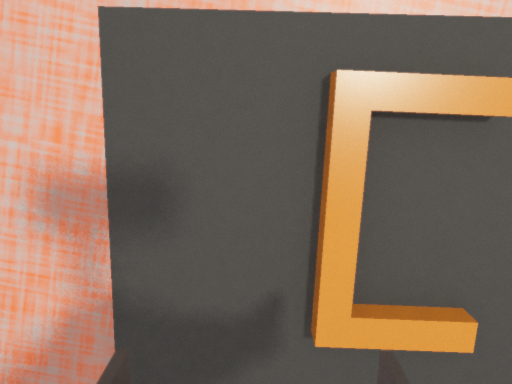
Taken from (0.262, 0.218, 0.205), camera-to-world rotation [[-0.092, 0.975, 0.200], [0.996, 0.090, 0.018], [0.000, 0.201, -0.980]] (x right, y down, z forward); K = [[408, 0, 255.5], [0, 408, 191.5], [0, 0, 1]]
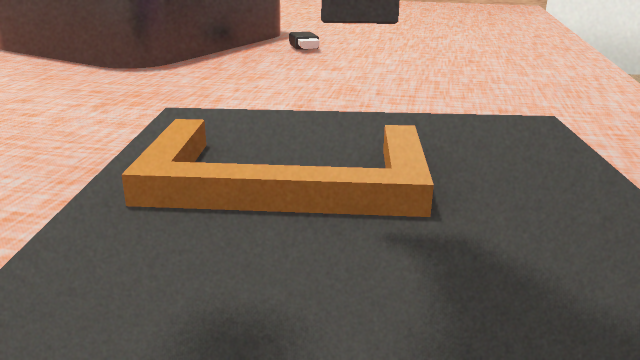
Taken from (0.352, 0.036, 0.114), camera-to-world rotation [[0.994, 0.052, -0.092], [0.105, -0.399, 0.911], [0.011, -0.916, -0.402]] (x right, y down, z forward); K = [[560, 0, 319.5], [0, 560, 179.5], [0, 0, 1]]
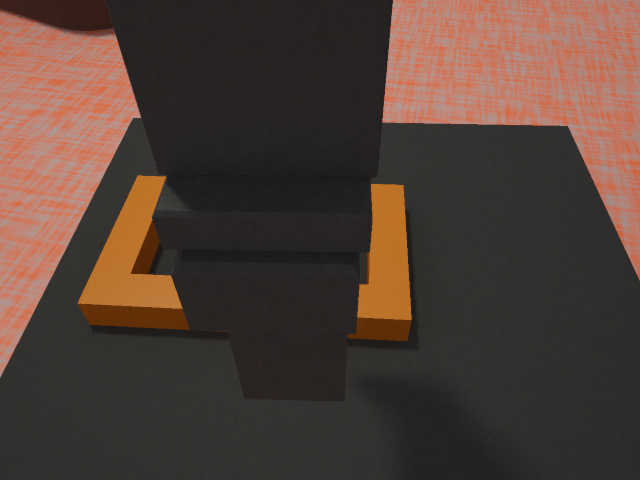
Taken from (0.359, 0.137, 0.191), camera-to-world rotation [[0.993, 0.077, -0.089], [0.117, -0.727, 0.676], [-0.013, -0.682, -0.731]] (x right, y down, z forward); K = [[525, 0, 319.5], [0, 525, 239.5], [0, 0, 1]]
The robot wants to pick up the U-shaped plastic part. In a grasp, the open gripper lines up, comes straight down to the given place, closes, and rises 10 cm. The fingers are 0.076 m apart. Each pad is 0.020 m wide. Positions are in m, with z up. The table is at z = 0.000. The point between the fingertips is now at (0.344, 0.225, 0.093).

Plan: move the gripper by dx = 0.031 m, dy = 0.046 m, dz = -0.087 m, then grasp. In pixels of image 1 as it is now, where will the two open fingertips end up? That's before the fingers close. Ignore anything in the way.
(263, 329) and (405, 330)

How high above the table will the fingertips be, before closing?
0.006 m

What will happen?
A finger hits the U-shaped plastic part on the way in.
